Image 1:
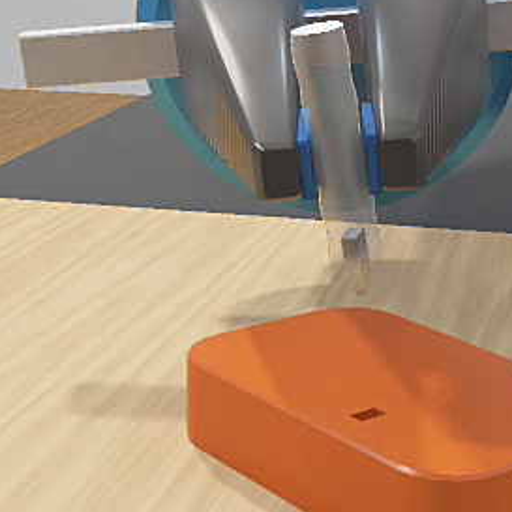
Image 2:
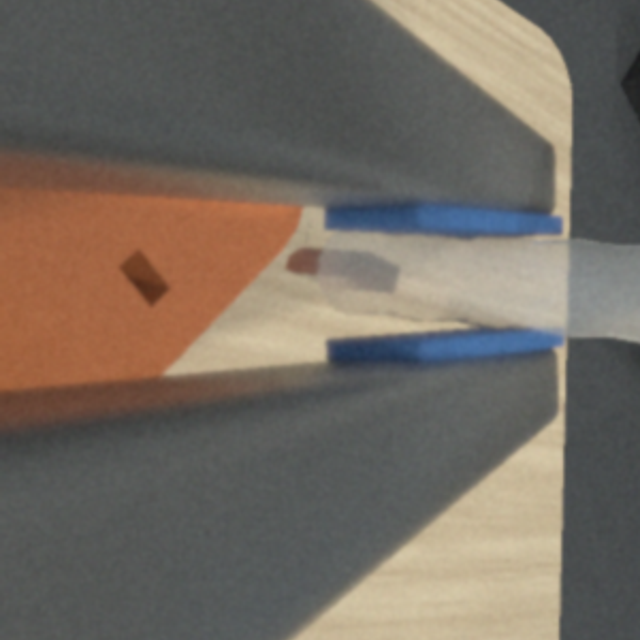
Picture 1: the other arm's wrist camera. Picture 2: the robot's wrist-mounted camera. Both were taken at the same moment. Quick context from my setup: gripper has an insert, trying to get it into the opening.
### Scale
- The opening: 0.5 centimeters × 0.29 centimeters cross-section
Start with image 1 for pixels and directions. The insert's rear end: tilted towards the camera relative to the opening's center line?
yes
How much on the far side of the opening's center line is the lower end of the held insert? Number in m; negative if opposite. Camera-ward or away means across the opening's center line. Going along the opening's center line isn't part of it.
-0.0002
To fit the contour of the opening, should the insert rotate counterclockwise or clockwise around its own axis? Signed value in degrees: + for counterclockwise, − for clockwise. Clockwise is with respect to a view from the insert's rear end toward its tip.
-35
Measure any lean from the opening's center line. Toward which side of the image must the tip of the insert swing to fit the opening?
Left
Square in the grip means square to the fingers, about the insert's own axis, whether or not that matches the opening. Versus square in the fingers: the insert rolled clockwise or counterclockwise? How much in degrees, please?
clockwise, 17°
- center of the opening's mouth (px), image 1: (368, 414)
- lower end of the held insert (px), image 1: (362, 292)
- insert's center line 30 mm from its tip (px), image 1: (328, 94)
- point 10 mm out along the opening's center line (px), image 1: (369, 351)
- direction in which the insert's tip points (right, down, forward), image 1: [0.14, 0.94, 0.30]
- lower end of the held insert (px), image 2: (295, 266)
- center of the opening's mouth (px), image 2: (145, 277)
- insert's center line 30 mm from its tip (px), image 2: (595, 289)
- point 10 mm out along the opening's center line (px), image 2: (219, 264)
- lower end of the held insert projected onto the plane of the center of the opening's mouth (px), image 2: (147, 291)
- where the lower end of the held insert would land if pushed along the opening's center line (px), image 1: (359, 414)
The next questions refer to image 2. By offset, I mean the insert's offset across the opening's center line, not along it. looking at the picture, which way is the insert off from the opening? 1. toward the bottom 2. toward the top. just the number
1
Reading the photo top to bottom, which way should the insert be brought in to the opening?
Toward the top
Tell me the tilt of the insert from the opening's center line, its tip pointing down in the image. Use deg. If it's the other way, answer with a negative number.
-11
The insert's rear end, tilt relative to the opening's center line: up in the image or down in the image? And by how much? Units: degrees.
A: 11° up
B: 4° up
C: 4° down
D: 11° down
D
